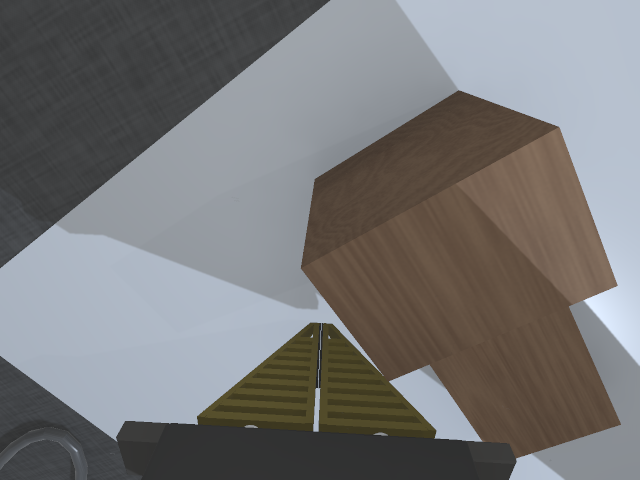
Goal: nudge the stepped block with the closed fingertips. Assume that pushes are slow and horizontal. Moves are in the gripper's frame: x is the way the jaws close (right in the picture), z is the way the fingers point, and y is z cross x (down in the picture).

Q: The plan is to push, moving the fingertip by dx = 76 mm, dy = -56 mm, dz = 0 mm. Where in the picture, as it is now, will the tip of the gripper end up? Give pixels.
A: (546, 212)

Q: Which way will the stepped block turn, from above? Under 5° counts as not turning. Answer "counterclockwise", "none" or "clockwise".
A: clockwise
